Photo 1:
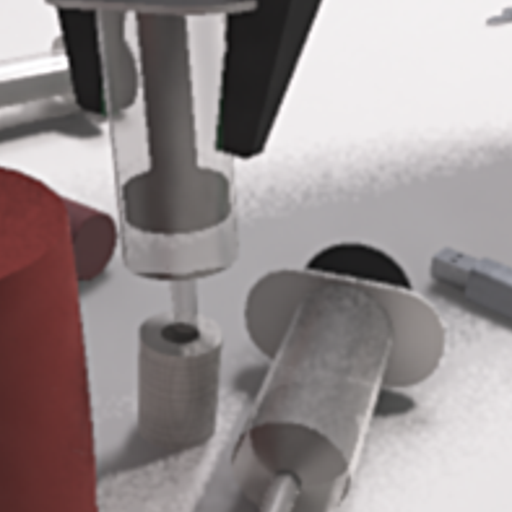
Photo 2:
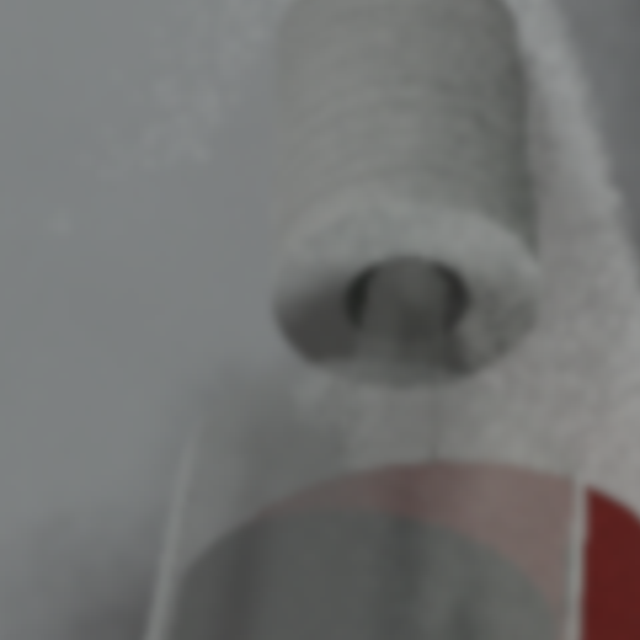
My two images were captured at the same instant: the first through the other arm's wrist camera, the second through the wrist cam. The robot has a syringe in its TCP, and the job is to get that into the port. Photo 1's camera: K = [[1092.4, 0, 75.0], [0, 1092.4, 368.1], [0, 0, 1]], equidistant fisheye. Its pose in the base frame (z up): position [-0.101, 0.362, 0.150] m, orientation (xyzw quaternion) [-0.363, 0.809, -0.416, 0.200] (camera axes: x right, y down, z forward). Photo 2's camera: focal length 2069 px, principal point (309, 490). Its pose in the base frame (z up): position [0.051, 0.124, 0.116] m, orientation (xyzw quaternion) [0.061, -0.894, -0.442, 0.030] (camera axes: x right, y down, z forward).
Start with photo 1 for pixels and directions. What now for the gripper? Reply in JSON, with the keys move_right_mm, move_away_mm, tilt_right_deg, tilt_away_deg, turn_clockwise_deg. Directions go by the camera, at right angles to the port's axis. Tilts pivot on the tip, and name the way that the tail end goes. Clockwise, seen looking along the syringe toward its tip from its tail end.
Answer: {"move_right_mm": -1.2, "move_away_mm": -1.7, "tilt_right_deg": 6, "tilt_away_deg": -4, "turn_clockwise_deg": 0}
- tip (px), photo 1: (186, 327)
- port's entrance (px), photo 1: (180, 333)
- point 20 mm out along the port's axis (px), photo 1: (183, 249)
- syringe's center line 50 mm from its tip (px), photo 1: (168, 99)
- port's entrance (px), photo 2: (406, 301)
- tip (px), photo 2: (408, 283)
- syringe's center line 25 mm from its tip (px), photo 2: (368, 605)
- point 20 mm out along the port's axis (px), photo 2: (416, 551)
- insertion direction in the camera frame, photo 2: [0.00, -0.79, 0.61]
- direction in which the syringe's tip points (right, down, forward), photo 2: [0.12, -0.79, 0.60]
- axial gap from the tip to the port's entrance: 0.4 mm
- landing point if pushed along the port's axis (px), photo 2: (407, 278)
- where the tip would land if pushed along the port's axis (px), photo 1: (186, 328)
